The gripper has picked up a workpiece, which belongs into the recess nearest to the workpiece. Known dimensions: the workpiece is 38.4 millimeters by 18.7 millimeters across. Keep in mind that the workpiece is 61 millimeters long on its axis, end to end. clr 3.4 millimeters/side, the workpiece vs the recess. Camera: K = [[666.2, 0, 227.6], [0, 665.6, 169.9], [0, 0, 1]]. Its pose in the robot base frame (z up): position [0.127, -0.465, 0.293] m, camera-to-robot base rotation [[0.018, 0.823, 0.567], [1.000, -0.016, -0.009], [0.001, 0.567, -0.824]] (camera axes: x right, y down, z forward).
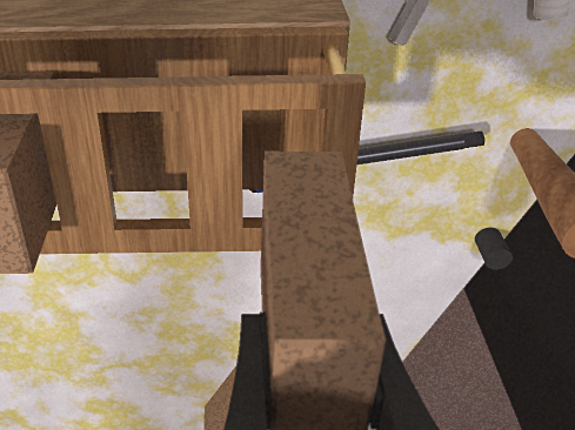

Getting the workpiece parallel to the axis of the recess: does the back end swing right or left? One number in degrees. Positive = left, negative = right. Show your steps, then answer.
Leading end at [298, 211]
50 mm back along its center line: [316, 366]
If it were straight, that would be at [320, 366]
The difference has a component of 4.0 px left
At about 5.06 px/mm, that's 4.0 / 5.06 = 0.8 mm
Its back end leans asin(0.8 / 50) = 1° that way, so its leading end points right
Answer: -1
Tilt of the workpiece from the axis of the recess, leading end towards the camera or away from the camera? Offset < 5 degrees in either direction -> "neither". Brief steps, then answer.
Leading end at [298, 211]
50 mm back along its center line: [316, 366]
If it were straight, that would be at [320, 366]
The difference has a component of 1.0 px towards the camera
At about 3.29 px/mm, that's 1.0 / 3.29 = 0.3 mm
Its back end leans asin(0.3 / 50) = 0° that way
Answer: neither
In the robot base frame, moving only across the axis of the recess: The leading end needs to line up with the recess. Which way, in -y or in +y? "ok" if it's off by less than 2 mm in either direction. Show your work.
Move right ≈ -2.9 mm, along [-0.14, 0.99, 0.00]
Move away from the camera ≈ 11.9 mm, along [0.99, 0.14, 0.00]
y: -2.9 × 0.99 + 11.9 × 0.14 = -1.2 mm
Answer: ok
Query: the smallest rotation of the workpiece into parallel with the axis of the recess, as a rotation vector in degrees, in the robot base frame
[-1, 0, 0]
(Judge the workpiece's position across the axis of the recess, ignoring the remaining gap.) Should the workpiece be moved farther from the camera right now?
Yes
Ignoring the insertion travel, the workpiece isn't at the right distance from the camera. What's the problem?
It's too close to the camera.
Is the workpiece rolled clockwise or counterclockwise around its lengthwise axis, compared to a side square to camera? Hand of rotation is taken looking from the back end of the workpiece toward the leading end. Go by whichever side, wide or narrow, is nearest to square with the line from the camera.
Clockwise
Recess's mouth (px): [282, 172]
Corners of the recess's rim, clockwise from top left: [241, 110], [328, 108], [318, 227], [242, 228]
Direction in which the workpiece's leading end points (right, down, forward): [0.02, -0.56, 0.83]
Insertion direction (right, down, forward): [0.00, -0.57, 0.82]
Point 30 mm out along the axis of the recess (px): [290, 233]
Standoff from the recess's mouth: 35.6 mm
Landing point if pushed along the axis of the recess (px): [287, 139]
